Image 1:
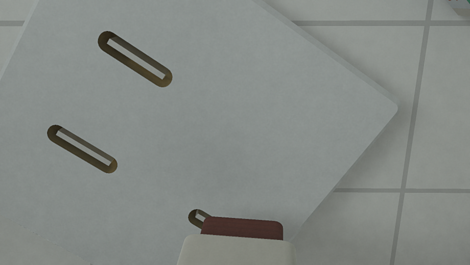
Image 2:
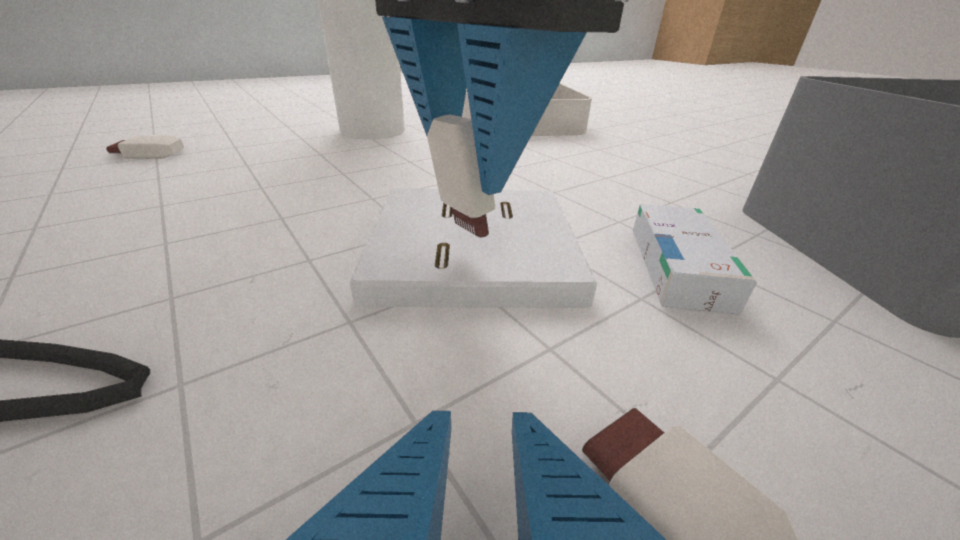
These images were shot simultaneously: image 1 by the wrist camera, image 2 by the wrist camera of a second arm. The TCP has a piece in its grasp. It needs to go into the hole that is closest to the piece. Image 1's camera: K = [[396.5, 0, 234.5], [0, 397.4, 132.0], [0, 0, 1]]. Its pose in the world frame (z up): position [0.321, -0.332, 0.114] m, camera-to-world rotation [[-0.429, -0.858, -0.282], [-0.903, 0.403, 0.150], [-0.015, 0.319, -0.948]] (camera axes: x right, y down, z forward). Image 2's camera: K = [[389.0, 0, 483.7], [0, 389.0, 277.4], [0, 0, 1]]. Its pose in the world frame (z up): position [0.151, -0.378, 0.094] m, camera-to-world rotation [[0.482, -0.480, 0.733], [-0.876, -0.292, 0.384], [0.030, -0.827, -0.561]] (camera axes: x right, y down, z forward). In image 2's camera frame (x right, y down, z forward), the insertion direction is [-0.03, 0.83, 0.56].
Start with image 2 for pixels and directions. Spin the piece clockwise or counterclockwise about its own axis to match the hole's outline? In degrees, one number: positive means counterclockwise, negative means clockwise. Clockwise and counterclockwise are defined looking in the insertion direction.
-33

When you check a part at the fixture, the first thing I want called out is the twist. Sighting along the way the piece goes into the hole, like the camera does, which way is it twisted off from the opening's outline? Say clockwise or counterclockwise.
counterclockwise

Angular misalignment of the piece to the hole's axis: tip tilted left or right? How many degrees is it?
Right, 10°

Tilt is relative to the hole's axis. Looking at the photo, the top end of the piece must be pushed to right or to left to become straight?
right

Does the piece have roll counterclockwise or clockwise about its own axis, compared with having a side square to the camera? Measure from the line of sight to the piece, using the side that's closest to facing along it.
Counterclockwise

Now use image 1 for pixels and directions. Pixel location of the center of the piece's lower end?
(243, 225)

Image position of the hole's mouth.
(219, 230)

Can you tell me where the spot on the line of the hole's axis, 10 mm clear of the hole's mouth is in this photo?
(217, 250)

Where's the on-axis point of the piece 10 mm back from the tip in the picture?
(239, 253)

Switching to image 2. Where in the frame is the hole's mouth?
(442, 254)

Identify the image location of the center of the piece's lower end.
(471, 228)

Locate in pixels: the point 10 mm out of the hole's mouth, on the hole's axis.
(441, 233)

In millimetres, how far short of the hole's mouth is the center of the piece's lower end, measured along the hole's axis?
13 mm

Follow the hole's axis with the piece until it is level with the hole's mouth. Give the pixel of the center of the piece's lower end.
(471, 255)

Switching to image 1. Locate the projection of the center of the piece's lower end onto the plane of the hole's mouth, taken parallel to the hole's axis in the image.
(242, 202)

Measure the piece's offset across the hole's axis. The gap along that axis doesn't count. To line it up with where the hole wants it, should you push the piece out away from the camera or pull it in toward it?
Push out

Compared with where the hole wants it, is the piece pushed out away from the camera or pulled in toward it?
Pulled in
